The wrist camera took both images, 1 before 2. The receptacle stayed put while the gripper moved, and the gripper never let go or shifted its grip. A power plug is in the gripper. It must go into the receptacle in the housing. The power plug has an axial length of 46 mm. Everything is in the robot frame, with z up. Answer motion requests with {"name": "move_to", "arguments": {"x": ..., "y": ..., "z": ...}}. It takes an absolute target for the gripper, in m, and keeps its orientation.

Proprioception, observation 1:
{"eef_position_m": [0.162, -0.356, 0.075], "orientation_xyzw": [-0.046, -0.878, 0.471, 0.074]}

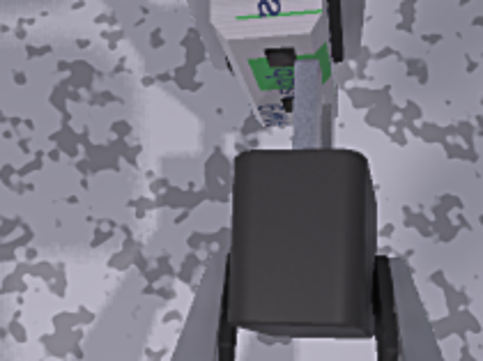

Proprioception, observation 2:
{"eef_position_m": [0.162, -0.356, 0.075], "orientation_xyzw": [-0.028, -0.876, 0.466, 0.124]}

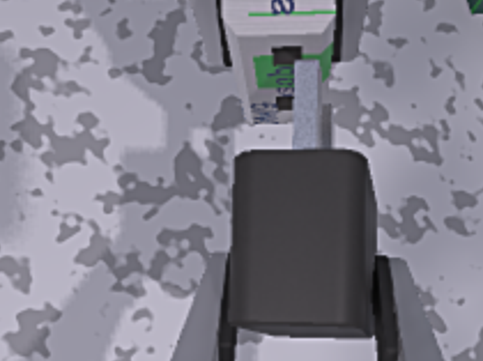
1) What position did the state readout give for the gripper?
[0.162, -0.356, 0.075]
